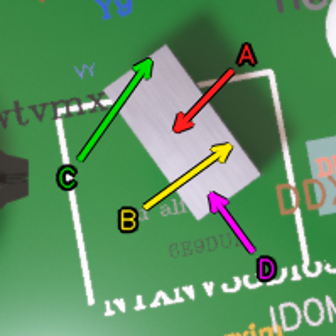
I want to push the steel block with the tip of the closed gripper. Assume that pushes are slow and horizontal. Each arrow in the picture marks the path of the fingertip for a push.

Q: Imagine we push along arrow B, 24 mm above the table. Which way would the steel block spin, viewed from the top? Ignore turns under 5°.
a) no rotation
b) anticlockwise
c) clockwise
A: b
